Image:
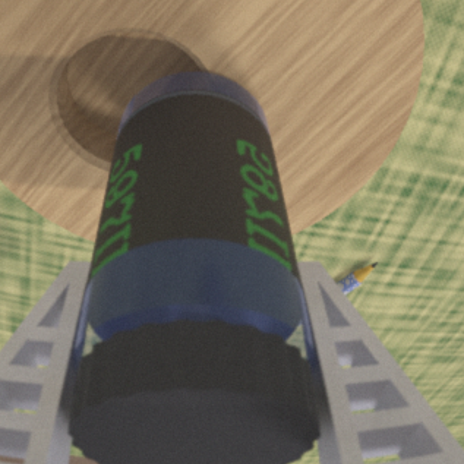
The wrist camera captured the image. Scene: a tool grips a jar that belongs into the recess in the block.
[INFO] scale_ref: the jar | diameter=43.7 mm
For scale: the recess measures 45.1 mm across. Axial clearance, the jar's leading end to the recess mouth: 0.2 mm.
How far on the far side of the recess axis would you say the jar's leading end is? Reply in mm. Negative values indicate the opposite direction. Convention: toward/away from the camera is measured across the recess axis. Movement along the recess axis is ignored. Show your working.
Leading end at (193, 135), recess at (132, 108)
Gap along the axis ≈ 0.2 mm
Pushed straight in, it lands at (193, 135)
Its miss has a component of 21.2 px away from the camera
Scale that way ≈ 2.94 px/mm
Offset = 21.2 / 2.94 = 7.2 mm
Answer: 7.2
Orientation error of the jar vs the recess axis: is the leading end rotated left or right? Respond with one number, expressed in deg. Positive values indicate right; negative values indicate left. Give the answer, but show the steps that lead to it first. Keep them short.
Leading end at (193, 135)
50 mm back along its center line: (194, 261)
If it were straight, that would be at (193, 261)
The difference has a component of 0.2 px right
At about 4.59 px/mm, that's 0.2 / 4.59 = 0.0 mm
Its tail end leans asin(0.0 / 50) = 0° that way
Answer: 0
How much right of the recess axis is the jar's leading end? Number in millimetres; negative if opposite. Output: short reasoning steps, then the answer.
Leading end at (193, 135), recess at (132, 108)
Gap along the axis ≈ 0.2 mm
Pushed straight in, it lands at (193, 135)
Its miss has a component of 64.0 px right
Scale that way ≈ 3.46 px/mm
Offset = 64.0 / 3.46 = 18.5 mm
Answer: 18.5
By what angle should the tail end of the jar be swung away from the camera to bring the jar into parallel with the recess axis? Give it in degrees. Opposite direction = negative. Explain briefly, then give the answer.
If it were straight, the jar would be seen about 33° from end-on
It's seen about 33° from end-on
Its tail end leans 33 - 33 = 0°
Answer: 0
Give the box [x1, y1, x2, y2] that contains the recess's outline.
[55, 35, 210, 170]
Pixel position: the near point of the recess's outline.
(136, 35)
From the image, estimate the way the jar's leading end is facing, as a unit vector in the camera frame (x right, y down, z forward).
[0.00, -0.53, 0.85]
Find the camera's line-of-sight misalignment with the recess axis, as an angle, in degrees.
31
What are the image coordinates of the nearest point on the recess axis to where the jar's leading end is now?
(132, 108)
